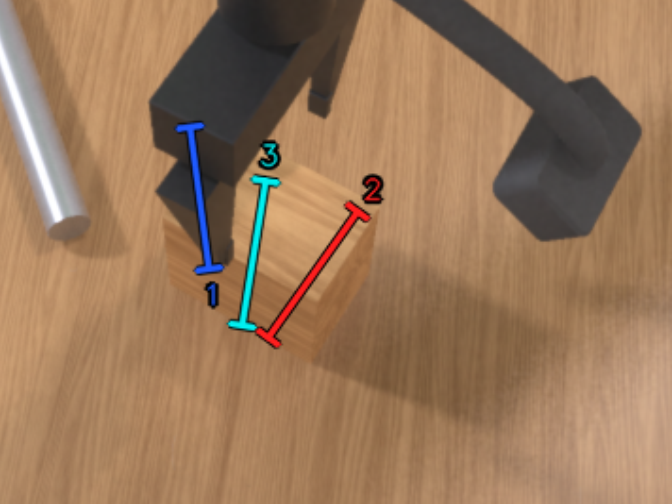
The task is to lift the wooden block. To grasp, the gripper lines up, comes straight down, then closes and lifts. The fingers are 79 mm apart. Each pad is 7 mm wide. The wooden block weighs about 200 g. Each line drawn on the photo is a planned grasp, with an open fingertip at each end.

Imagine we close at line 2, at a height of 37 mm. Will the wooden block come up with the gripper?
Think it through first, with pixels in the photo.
Open fingertips: [268, 337] and [357, 211]
Way in: clear.
The fingers overlap it by 34 mm from their tips.
Width at the pads: 56 mm
Once gripped, the pads press on it head-on.
Weight: about 200 g
Center of mass: [270, 247], 25 mm horizontally from the middle of where it's gripped
The pads can hold that.
Answer: Yes.
